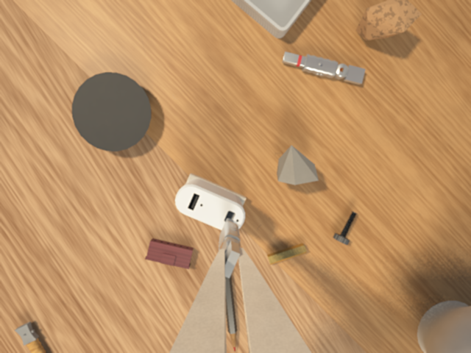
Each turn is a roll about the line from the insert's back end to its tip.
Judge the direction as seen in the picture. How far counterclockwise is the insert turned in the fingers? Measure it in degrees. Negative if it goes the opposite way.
-27
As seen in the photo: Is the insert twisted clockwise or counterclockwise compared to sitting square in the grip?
clockwise
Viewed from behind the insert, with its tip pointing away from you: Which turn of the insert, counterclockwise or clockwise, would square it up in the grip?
counterclockwise
